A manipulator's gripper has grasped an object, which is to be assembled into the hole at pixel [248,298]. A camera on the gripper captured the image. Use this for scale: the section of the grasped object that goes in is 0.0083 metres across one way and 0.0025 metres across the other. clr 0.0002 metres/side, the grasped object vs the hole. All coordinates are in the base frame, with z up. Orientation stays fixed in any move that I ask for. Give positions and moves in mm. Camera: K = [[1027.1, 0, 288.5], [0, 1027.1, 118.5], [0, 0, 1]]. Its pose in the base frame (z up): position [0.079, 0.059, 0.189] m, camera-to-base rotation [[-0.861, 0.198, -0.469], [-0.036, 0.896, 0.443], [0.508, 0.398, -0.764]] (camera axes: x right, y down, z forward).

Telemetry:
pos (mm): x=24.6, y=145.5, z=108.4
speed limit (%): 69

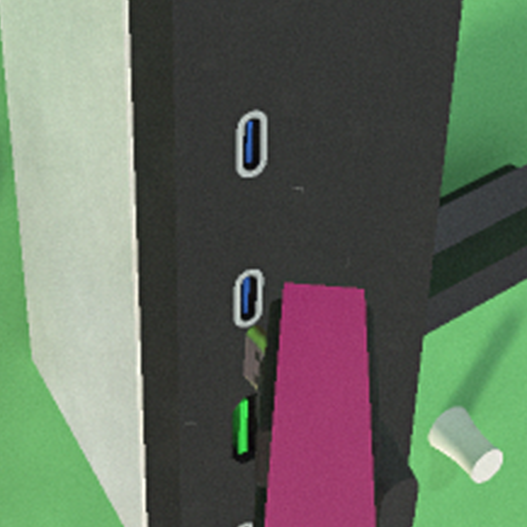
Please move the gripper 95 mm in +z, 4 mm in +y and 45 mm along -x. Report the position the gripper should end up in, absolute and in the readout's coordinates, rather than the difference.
x=-20.4, y=149.5, z=203.4
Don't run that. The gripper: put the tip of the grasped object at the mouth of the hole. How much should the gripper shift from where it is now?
x=-11.9, y=10.4, z=-22.6
